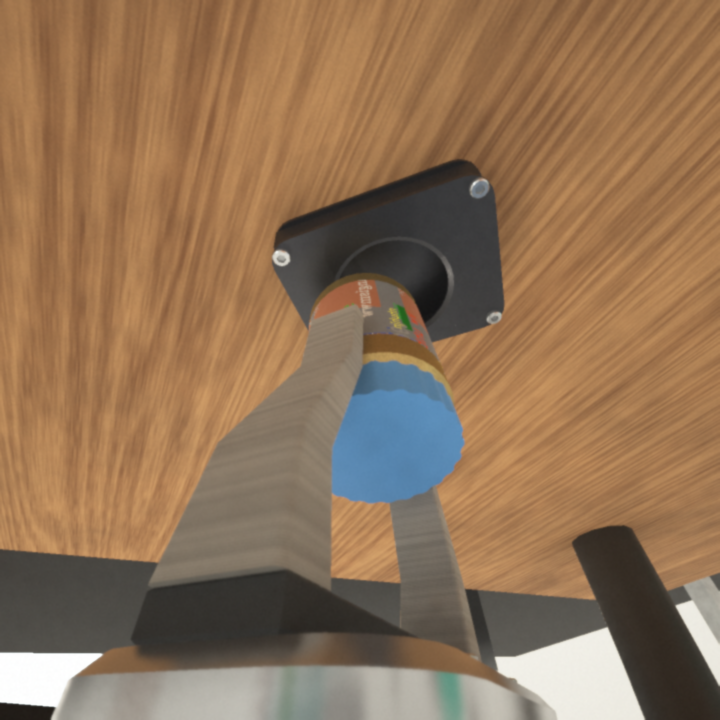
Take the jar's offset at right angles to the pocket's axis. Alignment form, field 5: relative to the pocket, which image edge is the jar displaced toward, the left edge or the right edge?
Left edge

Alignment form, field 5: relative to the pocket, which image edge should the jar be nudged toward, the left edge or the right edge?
Right edge

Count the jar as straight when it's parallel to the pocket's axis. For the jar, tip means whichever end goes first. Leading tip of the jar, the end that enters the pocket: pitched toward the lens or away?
Away

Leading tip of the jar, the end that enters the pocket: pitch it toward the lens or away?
Toward the lens

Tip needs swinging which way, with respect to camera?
Toward the camera.

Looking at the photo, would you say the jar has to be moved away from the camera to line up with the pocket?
No
